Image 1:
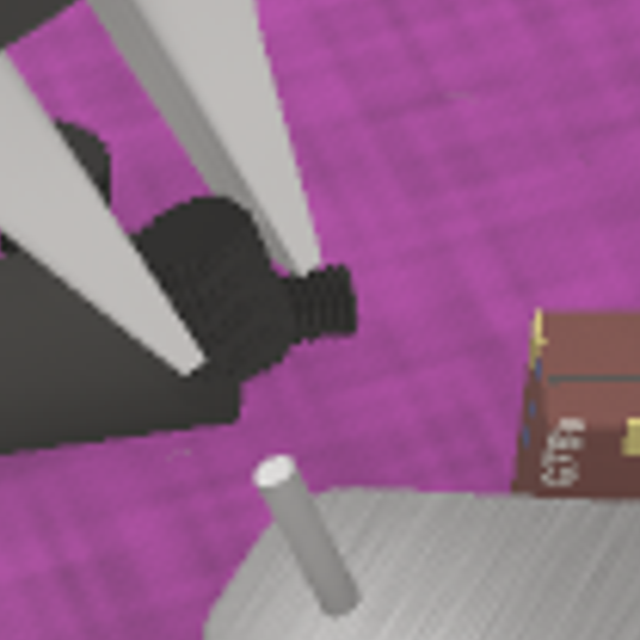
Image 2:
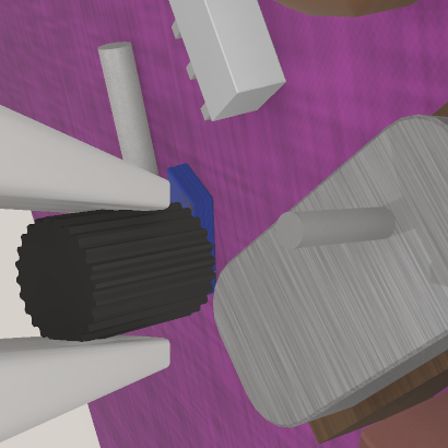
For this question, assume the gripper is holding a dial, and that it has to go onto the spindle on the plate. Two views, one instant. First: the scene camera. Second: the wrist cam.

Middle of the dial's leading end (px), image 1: (240, 349)
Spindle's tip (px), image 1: (273, 470)
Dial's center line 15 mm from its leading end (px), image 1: (197, 246)
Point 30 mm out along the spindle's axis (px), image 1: (176, 281)
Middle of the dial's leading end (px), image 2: (174, 258)
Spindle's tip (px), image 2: (289, 230)
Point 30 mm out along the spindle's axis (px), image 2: (110, 244)
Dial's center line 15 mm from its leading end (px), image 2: (72, 279)
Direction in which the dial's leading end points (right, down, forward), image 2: [0.60, -0.17, 0.78]
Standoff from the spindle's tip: 18.8 mm
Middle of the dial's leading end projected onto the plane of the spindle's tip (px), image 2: (277, 248)
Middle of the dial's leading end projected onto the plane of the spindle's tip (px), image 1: (300, 466)
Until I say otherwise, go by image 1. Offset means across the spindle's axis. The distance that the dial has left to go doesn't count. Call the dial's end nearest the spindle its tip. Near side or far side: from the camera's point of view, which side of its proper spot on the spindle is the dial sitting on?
Near side
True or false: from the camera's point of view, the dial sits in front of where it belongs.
True
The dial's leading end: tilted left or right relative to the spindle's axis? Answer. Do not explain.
Left
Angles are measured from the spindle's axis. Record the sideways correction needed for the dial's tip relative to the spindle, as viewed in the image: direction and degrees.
Right, 4°
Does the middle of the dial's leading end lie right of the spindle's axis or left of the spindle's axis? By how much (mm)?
Right, 3.0 mm
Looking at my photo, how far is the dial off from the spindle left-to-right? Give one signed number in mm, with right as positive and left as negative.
+3.0 mm
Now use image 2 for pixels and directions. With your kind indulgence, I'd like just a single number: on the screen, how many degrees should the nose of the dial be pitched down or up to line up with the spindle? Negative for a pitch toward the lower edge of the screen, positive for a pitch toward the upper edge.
-4°
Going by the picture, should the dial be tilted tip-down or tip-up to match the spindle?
tip-down
